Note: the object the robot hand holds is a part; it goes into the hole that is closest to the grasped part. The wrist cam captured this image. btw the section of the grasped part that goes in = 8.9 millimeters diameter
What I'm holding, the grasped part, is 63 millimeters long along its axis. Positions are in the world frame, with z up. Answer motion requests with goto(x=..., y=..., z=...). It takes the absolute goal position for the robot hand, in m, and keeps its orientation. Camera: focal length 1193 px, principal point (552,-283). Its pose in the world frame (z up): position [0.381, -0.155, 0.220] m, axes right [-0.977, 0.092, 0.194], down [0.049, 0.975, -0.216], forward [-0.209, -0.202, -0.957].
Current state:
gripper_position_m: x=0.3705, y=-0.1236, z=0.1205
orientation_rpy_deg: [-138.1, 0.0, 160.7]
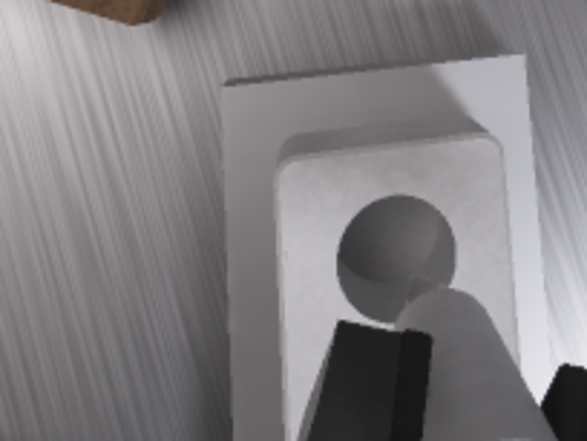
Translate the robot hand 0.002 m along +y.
goto(x=0.3705, y=-0.1216, z=0.1205)
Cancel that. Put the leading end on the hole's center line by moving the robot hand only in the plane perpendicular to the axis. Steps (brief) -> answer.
Now at x=0.3705, y=-0.1236, z=0.1205
Move by x=0.0010, y=0.0022, z=0.0000
x: 0.3705 + 0.0010 = 0.3715
y: -0.1236 + 0.0022 = -0.1214
z: 0.1205 + 0.0000 = 0.1205
=> goto(x=0.3715, y=-0.1214, z=0.1205)
